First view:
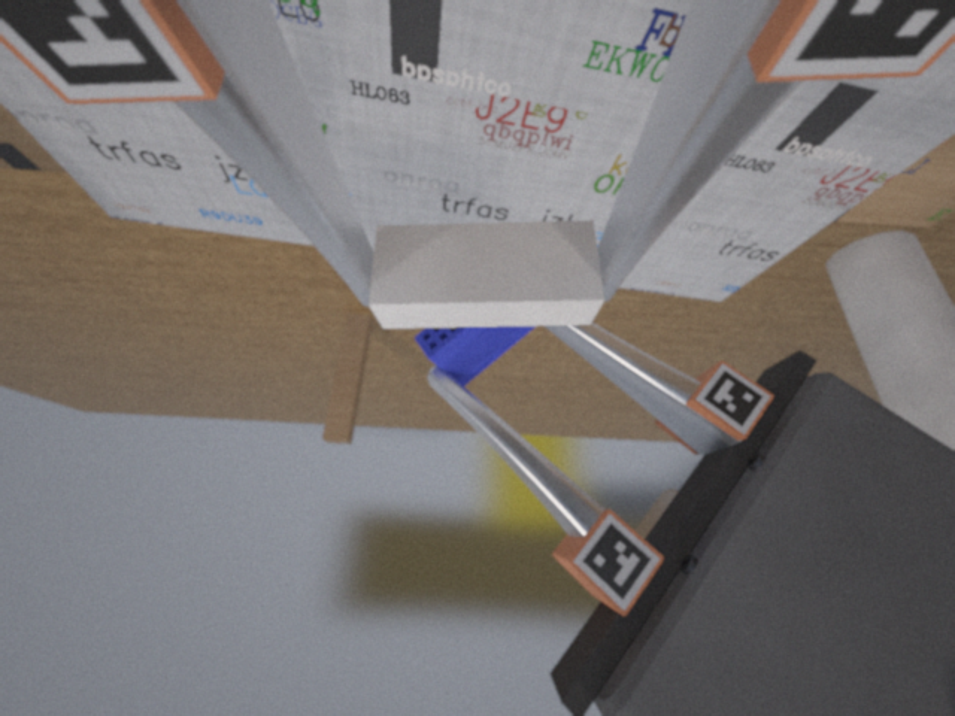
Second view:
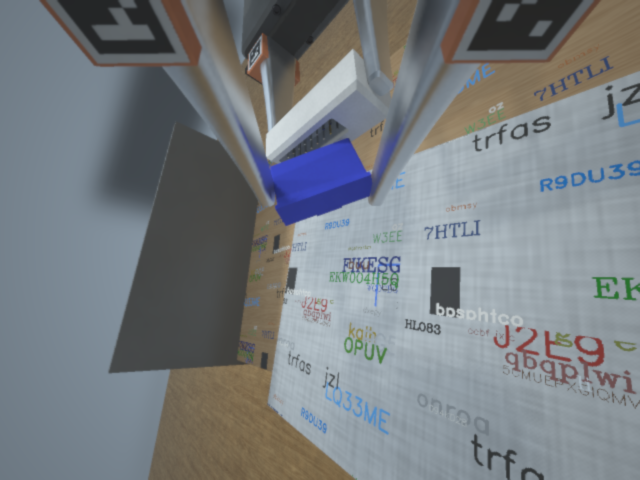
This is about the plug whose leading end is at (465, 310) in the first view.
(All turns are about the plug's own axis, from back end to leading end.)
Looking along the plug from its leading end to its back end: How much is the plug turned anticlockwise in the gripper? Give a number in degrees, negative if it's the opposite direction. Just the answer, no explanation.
-14
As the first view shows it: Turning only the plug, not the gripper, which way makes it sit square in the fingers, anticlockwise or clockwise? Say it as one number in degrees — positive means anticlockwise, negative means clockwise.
14
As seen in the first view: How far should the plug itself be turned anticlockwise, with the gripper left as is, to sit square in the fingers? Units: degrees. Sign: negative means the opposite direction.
14
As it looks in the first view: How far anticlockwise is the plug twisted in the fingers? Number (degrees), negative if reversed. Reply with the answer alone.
-14
